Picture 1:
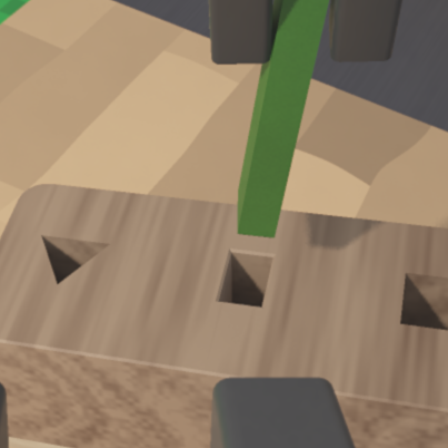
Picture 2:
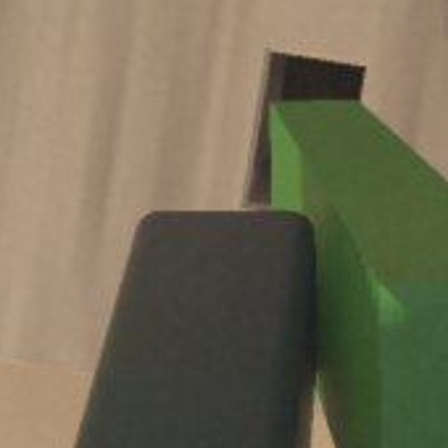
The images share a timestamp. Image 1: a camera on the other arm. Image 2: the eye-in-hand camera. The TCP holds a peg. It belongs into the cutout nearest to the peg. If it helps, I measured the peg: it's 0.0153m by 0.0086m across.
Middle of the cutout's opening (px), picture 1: [246, 277]
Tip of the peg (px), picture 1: [255, 217]
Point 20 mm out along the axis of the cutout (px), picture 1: [246, 219]
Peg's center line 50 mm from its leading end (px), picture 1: [293, 34]
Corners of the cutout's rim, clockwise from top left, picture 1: [231, 250], [273, 255], [262, 305], [218, 299]
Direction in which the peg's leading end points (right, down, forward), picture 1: [-0.05, 0.72, 0.69]
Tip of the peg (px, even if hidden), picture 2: [314, 176]
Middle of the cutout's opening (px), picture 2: [306, 135]
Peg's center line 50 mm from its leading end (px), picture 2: [382, 290]
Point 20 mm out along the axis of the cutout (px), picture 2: [294, 169]
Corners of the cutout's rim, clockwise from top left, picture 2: [270, 51], [366, 67], [341, 218], [246, 203]
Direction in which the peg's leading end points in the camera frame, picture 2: [-0.13, -0.06, 0.99]
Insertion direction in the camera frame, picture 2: [0.02, -0.10, 0.99]
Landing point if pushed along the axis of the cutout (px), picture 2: [324, 139]
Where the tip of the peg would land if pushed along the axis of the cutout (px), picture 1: [254, 278]
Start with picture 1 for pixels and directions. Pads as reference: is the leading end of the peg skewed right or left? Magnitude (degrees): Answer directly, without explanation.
Left, 8.4°
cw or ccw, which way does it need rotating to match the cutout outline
cw
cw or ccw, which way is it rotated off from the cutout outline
ccw
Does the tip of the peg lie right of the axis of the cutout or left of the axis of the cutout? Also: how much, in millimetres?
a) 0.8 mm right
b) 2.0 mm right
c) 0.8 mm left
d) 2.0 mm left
b
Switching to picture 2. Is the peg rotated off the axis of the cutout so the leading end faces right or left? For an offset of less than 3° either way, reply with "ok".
Left
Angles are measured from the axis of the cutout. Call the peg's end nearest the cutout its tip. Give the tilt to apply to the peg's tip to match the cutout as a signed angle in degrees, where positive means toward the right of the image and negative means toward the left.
+8.4°
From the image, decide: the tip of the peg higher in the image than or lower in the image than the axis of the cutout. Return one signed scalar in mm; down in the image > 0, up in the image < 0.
+0.4
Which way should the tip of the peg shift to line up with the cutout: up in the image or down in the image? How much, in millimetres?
Up, 0.4 mm
